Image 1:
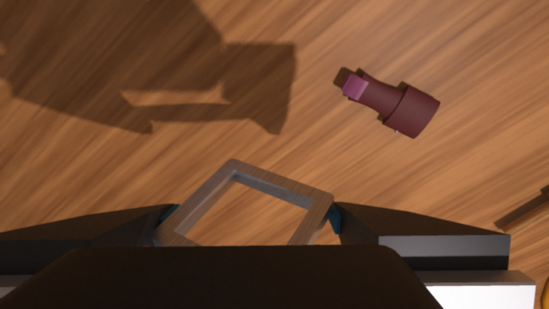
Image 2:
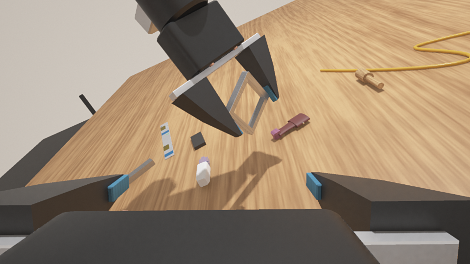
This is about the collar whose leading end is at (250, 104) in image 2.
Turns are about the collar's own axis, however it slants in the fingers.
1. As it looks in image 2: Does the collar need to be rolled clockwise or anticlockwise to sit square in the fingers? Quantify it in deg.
30° clockwise
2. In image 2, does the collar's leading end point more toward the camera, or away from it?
toward
